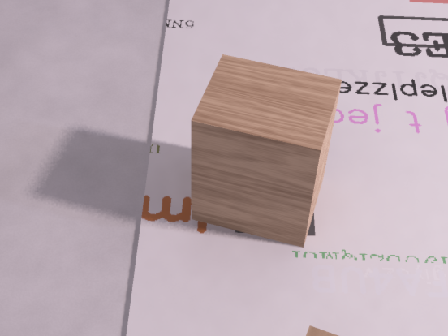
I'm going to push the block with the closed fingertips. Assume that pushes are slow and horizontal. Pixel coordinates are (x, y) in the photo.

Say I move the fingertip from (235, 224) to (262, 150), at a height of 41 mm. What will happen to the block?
It slides along with almost no turn.
